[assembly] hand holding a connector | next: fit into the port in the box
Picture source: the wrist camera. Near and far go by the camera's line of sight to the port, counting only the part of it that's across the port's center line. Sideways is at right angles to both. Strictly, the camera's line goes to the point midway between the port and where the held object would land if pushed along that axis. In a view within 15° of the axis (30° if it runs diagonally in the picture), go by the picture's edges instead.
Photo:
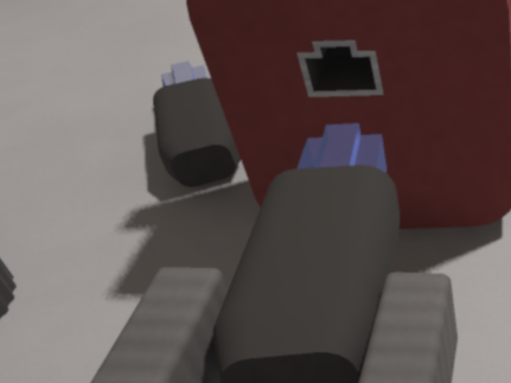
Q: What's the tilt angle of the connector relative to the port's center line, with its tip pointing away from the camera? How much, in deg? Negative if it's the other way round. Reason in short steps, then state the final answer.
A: If it were straight, the connector would be seen about 38° from end-on
It's seen about 31° from end-on
Its rear end leans 38 - 31 = 7° nearer to the camera, so its tip points further from the camera
Answer: +7

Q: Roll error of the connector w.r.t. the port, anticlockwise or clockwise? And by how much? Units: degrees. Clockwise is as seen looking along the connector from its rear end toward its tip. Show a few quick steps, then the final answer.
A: Across its tip, its midline runs from [311, 155] to [384, 151]
Matched to the port, that would run from [311, 156] to [384, 150]
So it's rolled about 1° clockwise
Answer: 1° clockwise

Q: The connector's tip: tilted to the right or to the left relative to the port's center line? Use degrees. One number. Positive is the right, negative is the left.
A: -3
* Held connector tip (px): [348, 153]
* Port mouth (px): [341, 74]
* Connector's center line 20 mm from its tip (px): [331, 225]
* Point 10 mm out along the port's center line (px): [329, 101]
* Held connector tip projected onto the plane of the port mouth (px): [372, 81]
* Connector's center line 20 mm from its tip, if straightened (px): [319, 236]
